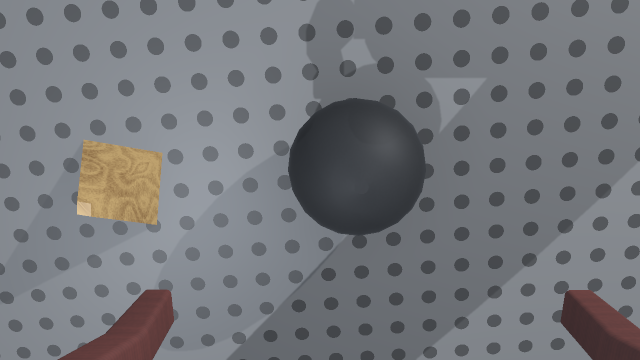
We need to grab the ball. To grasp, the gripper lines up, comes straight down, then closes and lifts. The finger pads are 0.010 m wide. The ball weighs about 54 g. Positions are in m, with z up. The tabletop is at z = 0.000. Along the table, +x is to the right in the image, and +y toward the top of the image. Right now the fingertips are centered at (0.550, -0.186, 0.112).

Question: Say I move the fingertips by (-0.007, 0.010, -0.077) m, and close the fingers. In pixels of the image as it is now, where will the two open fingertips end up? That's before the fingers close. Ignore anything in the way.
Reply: (213, 178) and (453, 178)

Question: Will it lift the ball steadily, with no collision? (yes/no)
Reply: yes

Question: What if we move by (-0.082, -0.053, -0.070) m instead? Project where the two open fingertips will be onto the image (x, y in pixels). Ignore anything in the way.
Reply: (42, 327) and (266, 328)

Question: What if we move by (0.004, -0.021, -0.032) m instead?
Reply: (222, 310) and (518, 310)

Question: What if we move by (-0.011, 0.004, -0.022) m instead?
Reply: (156, 251) and (487, 251)

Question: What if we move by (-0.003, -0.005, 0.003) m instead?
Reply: (160, 332) and (553, 333)

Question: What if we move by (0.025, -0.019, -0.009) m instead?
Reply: (281, 349) and (628, 350)
